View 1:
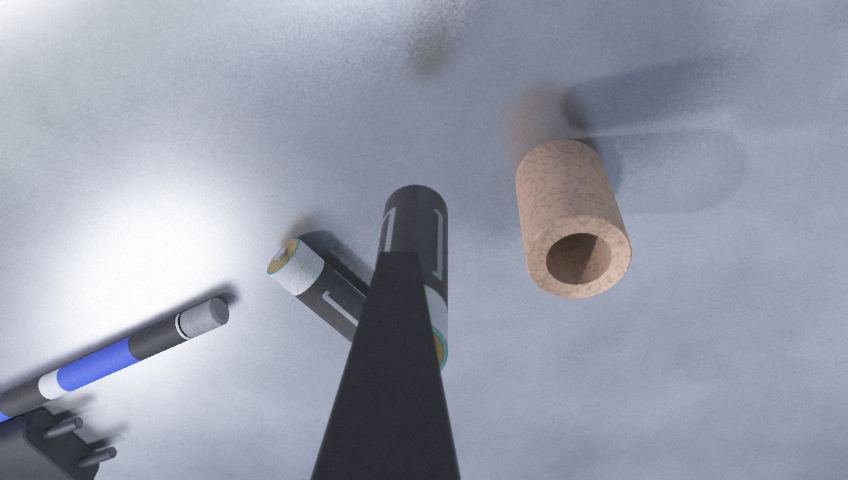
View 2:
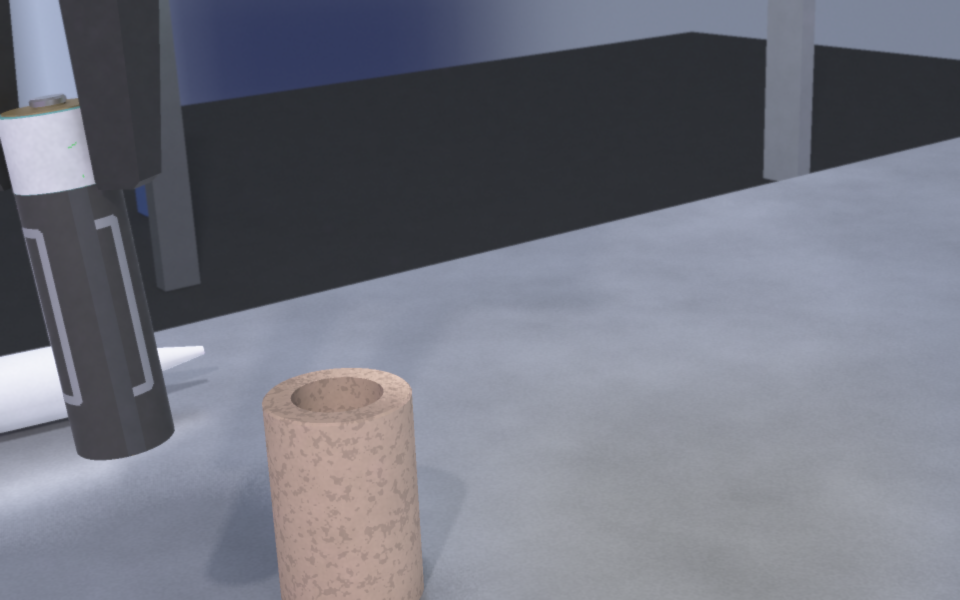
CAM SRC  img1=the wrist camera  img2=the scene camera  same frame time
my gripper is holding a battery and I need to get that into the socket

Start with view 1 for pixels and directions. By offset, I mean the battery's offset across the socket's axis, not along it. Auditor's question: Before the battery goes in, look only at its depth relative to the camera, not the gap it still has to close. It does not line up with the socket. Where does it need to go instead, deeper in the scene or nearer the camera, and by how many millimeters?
Deeper in the scene, 23.0 mm
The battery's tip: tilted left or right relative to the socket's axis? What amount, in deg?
left, 1°
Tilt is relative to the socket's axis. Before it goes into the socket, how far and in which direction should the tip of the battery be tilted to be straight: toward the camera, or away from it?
6° toward the camera
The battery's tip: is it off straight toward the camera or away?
Away, by 6°.
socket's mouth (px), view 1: (578, 259)
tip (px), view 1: (415, 212)
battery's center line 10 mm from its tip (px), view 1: (414, 234)
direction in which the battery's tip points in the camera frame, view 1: [0.03, -0.49, 0.87]
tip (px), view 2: (126, 442)
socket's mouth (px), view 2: (337, 394)
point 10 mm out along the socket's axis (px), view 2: (332, 339)
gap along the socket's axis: 7.4 mm
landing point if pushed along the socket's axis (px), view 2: (132, 487)
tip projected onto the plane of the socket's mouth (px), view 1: (417, 195)
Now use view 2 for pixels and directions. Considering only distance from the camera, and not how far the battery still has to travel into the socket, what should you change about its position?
Move it farther from the camera
